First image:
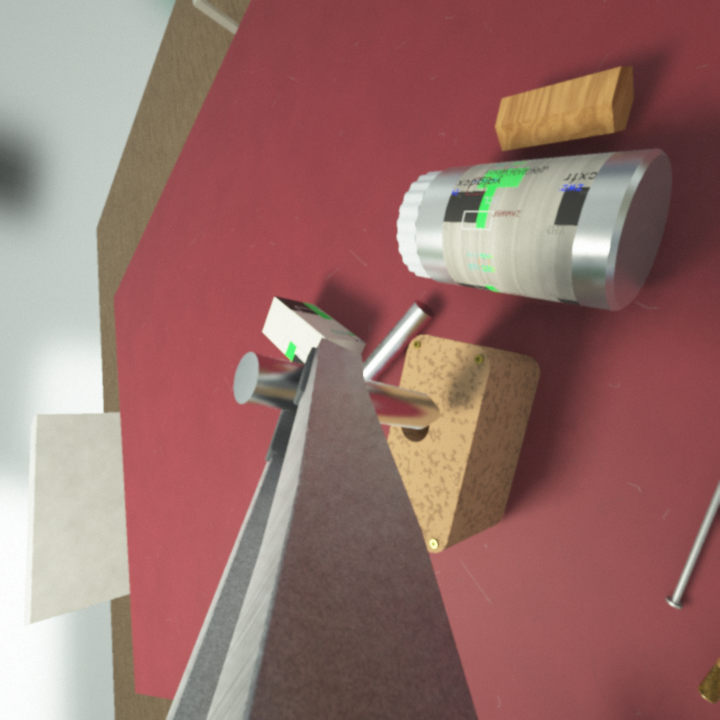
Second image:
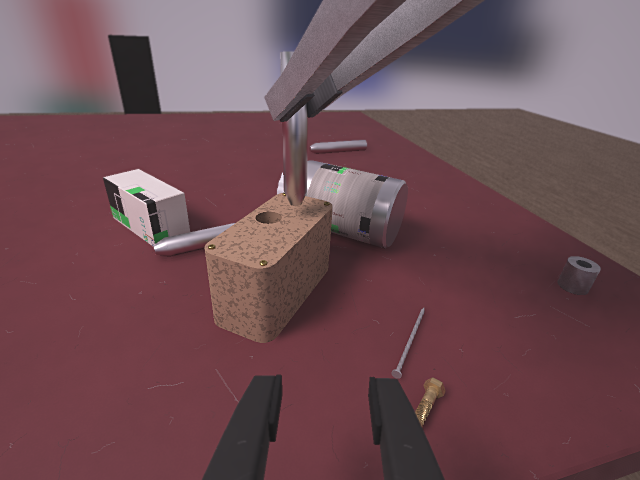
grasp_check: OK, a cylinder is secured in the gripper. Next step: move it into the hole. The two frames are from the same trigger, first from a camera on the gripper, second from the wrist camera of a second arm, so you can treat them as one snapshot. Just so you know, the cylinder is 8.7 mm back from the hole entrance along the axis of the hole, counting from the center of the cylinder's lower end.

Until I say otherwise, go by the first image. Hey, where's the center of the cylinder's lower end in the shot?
[433, 413]

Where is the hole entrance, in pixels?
[414, 424]

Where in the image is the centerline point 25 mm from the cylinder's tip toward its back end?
[393, 405]

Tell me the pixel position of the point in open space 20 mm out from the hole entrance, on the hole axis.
[387, 425]

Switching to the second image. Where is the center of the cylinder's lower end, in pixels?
[295, 204]

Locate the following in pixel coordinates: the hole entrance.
[268, 217]

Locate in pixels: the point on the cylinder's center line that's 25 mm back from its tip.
[295, 165]

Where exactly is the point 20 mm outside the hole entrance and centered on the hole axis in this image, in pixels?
[268, 189]

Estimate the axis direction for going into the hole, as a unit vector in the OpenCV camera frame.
[-0.05, 0.86, 0.51]

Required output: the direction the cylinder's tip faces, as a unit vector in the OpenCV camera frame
[-0.01, 0.92, 0.38]

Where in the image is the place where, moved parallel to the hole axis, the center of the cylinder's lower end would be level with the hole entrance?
[295, 216]

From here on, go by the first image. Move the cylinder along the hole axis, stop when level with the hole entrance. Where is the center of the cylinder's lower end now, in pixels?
[444, 412]

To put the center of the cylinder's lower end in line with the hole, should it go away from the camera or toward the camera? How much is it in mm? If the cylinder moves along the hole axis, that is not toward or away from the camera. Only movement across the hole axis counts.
away, 17.2 mm

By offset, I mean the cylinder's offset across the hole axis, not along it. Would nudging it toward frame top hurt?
Yes

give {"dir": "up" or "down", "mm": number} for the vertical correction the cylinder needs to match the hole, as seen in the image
{"dir": "down", "mm": 4.4}

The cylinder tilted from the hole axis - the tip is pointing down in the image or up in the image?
down

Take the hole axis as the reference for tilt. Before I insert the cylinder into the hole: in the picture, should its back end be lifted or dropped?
Dropped

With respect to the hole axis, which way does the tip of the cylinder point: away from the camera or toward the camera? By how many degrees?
toward, 2.5 deg

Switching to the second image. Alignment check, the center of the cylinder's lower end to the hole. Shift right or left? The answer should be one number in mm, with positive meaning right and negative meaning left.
-17.6
